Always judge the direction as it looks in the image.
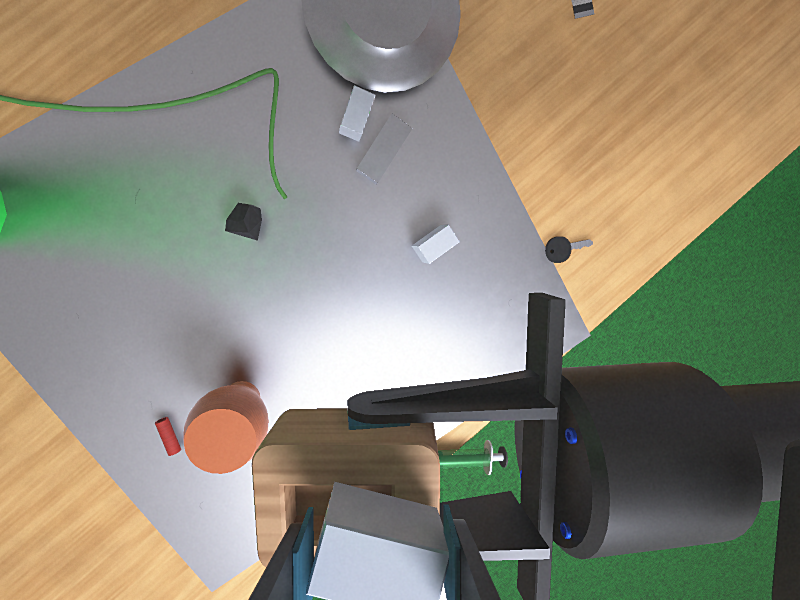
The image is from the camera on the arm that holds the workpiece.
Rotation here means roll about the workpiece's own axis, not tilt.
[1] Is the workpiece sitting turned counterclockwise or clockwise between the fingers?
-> clockwise
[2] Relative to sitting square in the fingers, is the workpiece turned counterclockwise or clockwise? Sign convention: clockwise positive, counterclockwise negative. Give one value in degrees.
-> 16
